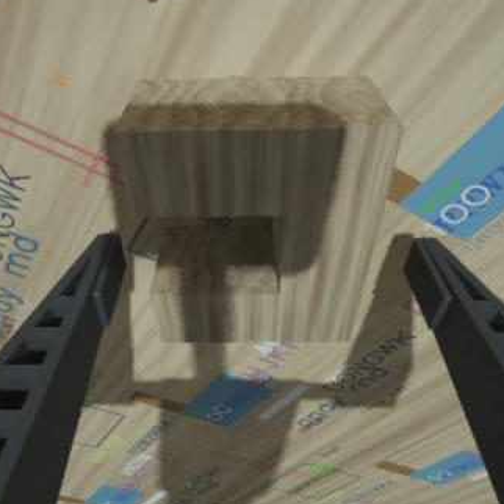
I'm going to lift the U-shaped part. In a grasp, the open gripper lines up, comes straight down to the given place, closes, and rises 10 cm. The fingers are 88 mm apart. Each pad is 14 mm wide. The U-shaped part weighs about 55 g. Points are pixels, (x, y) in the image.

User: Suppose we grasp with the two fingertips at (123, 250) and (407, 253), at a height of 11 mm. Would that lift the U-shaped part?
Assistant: Yes.
